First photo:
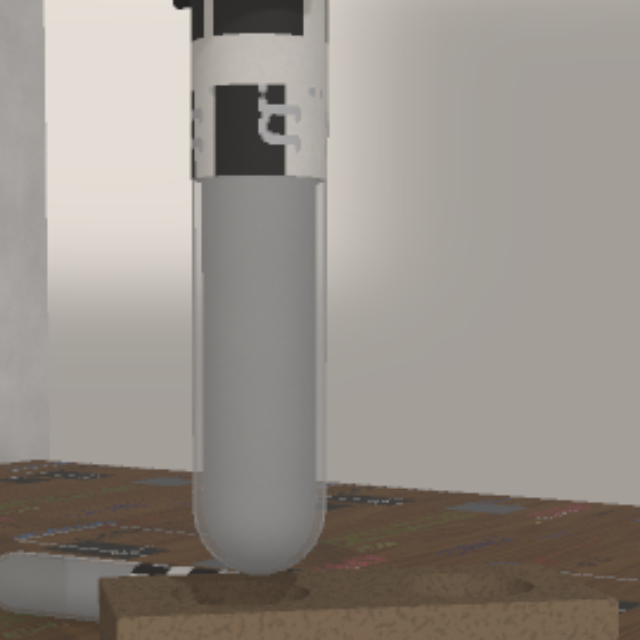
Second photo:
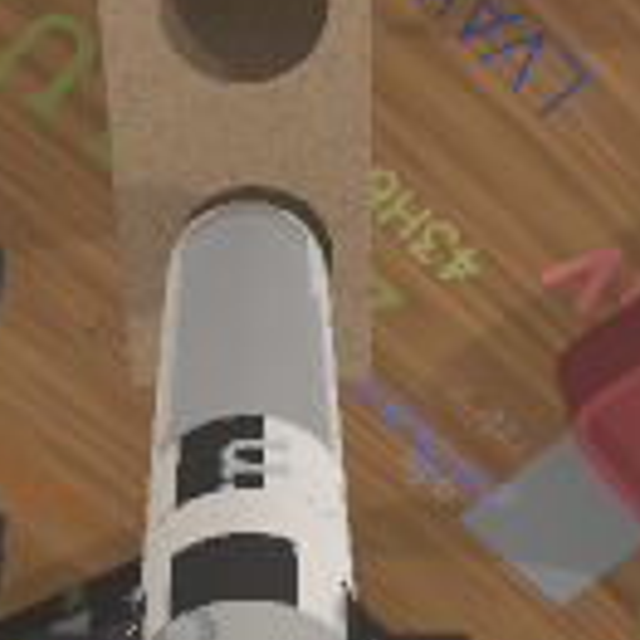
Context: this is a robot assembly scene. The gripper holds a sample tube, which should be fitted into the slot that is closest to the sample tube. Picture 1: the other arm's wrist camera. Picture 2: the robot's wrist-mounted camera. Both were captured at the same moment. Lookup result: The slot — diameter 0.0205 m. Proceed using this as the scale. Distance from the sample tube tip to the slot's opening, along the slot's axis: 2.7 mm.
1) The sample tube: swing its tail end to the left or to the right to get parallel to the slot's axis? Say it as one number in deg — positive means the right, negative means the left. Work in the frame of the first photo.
0

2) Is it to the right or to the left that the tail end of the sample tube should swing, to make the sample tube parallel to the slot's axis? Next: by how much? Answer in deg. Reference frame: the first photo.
0°

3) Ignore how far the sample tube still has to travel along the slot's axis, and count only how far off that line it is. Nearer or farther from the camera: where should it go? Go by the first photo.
nearer

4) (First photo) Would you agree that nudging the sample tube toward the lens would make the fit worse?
No

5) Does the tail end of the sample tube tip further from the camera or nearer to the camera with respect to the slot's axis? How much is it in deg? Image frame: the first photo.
0°

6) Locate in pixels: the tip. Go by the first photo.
[259, 572]

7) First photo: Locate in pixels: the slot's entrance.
[240, 592]

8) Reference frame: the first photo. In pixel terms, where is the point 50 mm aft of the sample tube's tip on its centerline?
[259, 230]

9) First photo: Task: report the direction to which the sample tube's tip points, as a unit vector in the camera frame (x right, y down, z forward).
[0.00, 1.00, 0.09]

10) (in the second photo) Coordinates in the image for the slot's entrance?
[254, 256]

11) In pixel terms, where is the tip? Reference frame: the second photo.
[247, 245]

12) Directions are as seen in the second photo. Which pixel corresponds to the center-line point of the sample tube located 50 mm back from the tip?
[247, 459]

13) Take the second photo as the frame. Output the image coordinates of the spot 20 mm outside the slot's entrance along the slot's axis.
[254, 330]

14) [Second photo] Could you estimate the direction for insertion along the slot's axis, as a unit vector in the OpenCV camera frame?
[0.00, -0.69, 0.73]

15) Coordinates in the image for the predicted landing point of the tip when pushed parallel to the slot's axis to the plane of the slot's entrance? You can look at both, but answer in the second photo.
[247, 236]

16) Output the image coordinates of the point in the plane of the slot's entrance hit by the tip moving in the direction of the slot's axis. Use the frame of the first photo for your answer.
[259, 591]

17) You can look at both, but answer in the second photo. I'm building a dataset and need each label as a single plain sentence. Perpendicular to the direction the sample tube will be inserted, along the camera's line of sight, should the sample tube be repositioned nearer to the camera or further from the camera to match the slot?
It should be repositioned further from the camera.

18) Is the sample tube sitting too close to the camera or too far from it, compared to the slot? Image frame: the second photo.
Too close
